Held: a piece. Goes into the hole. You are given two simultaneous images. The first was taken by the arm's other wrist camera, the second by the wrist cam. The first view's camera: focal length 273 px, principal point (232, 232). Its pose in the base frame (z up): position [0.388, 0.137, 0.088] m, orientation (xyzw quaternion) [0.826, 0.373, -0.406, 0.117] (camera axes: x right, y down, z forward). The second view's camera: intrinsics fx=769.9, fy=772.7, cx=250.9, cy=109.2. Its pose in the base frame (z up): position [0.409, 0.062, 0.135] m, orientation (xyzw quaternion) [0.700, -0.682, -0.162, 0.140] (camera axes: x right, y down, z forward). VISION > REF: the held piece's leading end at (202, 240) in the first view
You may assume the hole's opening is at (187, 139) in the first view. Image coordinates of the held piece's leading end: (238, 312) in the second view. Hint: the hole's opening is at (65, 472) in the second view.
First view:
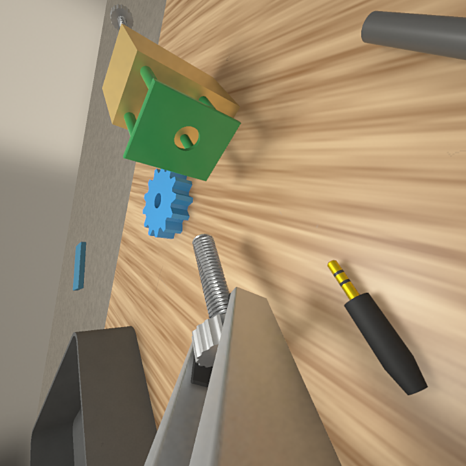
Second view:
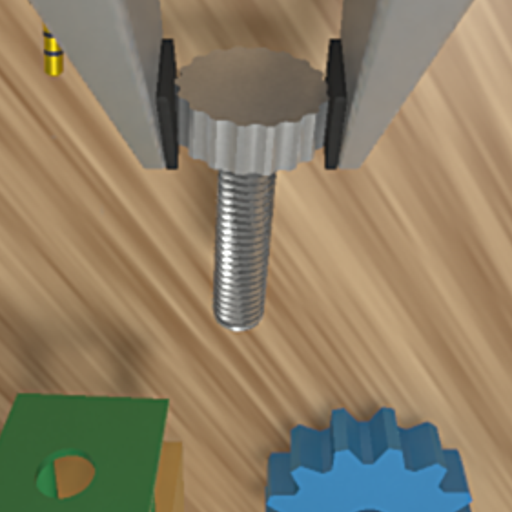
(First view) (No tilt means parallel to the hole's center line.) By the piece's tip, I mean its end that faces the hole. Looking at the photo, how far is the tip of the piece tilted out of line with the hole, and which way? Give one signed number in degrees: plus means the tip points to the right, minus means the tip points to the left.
7°

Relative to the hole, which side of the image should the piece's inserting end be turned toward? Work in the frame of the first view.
Left

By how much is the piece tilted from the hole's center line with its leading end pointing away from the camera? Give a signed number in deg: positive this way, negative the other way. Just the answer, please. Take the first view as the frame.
4

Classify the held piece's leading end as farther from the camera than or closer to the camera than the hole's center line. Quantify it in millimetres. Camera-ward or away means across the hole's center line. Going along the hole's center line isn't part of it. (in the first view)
31.8 mm farther

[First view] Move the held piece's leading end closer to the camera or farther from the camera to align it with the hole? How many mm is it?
31.8 mm closer

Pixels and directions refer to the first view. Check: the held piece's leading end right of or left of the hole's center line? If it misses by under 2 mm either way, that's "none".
left

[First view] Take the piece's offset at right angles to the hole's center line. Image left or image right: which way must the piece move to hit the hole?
Image right
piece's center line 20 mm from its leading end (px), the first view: (212, 277)
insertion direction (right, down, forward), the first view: [-0.39, -0.71, 0.58]
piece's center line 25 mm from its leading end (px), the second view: (244, 209)
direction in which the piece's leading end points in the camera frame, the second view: [-0.06, 0.84, 0.54]
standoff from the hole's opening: 26.6 mm
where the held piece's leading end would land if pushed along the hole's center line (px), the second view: (236, 417)
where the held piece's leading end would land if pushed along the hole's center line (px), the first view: (185, 202)
